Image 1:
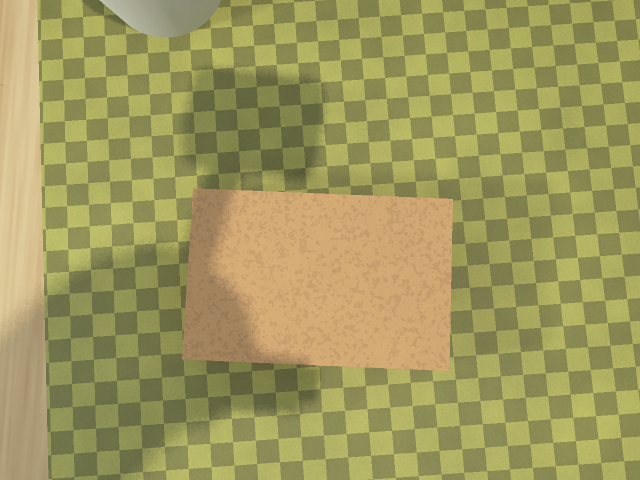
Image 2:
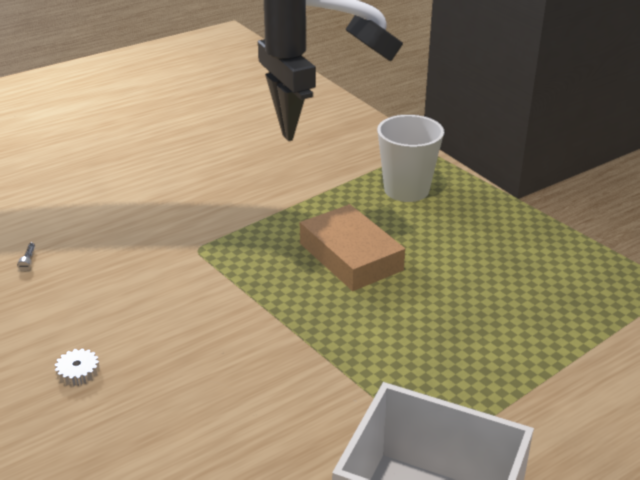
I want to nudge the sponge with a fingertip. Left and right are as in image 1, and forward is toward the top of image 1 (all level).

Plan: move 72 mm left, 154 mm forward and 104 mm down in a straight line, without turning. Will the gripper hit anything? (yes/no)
no
